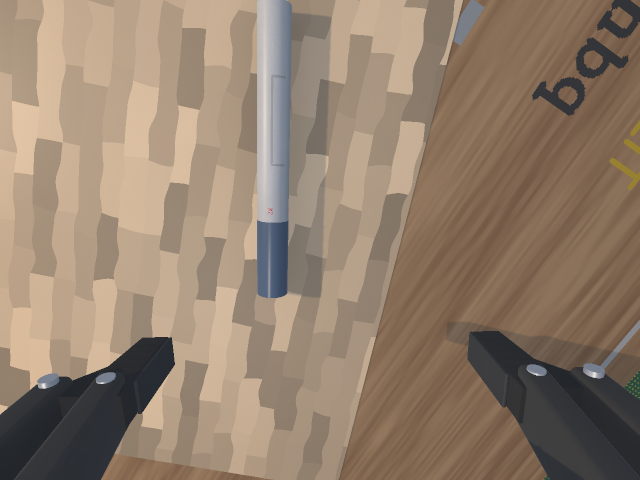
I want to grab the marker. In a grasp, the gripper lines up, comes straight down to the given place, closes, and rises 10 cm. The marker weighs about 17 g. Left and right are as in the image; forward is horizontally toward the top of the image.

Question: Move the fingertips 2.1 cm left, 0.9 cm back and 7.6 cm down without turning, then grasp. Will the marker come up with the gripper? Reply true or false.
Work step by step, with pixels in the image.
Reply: Open fingertips: (189, 293) and (372, 290)
Their height above the table: 0.7 cm
Way in: clear.
The fingers overlap it by 0.9 cm from their tips.
Width at the pads: 1.5 cm
Once gripped, the pads press on it head-on.
Weight: about 17 g
Center of mass: (273, 161), 6.8 cm horizontally from the middle of where it's gripped
The pads can hold that.
Answer: true

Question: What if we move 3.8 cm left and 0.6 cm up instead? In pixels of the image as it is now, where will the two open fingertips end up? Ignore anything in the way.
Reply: (47, 361) and (357, 355)

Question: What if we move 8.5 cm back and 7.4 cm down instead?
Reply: (234, 418) and (405, 415)

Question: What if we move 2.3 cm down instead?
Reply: (195, 321) and (445, 316)

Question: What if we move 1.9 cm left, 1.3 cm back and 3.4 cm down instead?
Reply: (162, 338) and (392, 334)

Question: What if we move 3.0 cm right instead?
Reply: (263, 350) and (557, 345)

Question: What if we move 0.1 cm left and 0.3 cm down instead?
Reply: (173, 346) and (461, 341)
